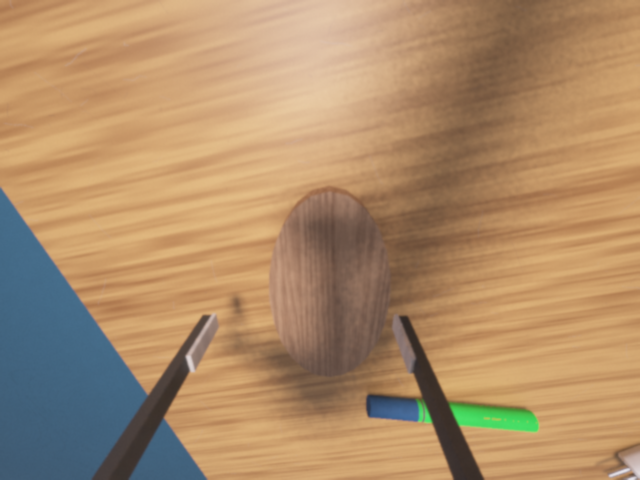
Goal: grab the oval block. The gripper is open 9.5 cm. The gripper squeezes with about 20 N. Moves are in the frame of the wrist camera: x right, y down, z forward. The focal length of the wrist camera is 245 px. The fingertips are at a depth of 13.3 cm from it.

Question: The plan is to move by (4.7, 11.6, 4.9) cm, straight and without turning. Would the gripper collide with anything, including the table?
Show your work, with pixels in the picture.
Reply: Path of the gripper's tip: (305, 320) to (372, 455)
Height above the table: 3.7 cm to 3.7 cm
Nothing is in the way.
Answer: No

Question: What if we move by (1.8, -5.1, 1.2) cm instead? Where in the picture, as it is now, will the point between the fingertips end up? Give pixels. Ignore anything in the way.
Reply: (336, 227)

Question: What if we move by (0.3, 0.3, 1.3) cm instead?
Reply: (311, 318)

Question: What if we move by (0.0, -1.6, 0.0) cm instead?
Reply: (304, 290)

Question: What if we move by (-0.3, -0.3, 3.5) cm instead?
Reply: (303, 299)
